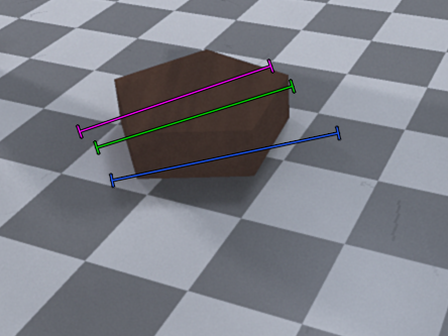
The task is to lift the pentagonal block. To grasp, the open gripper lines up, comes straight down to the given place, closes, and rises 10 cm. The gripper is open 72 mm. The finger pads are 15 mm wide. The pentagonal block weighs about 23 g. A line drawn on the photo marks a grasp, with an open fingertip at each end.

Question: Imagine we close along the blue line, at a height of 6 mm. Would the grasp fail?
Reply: No.
